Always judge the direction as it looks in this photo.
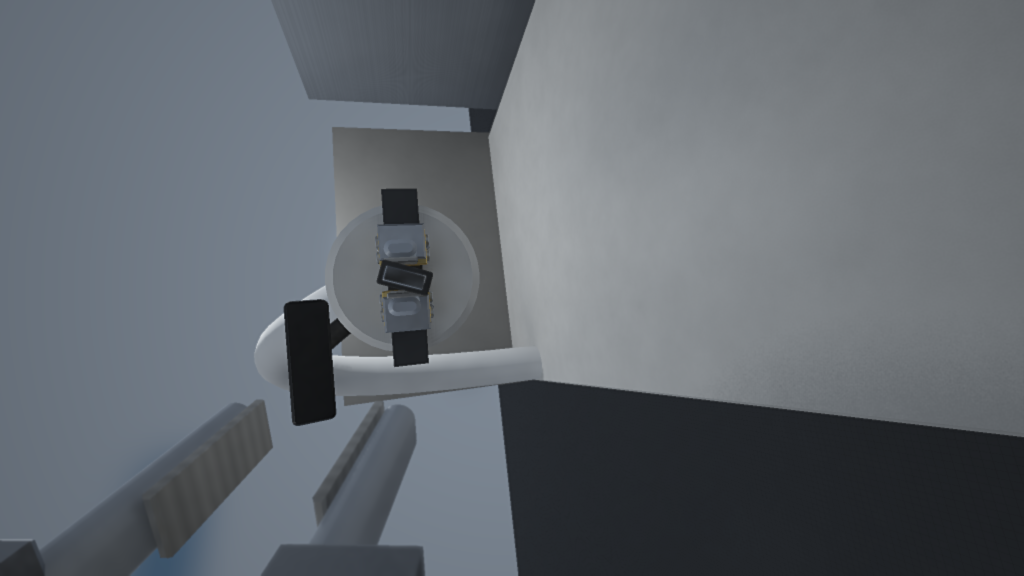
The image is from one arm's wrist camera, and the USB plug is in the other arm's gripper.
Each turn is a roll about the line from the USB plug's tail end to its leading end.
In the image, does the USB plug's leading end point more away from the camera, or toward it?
Toward

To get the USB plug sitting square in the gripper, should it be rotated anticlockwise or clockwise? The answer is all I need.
Anticlockwise
